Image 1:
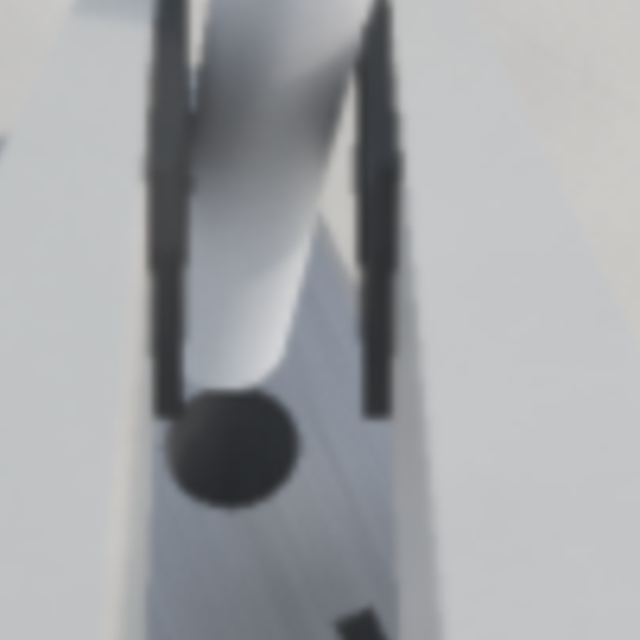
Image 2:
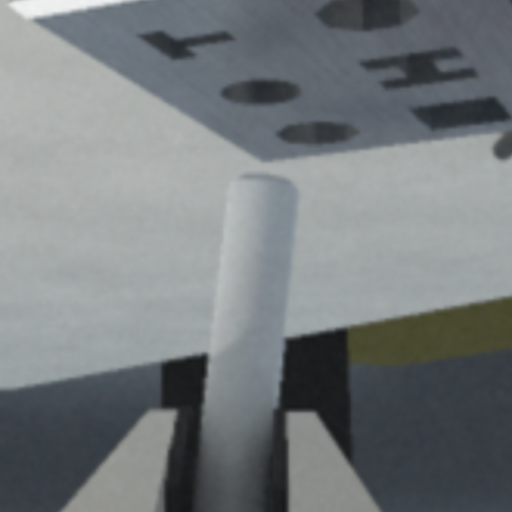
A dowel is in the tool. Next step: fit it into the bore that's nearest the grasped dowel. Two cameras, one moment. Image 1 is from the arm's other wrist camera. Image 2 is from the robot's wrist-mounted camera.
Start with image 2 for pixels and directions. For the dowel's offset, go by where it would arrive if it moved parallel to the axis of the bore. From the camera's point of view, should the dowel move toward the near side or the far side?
Toward the near side.
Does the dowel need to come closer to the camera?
Yes.
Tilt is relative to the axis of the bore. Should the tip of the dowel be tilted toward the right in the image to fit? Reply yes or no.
no
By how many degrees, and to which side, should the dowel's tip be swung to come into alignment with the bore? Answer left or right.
7.6 degrees, left
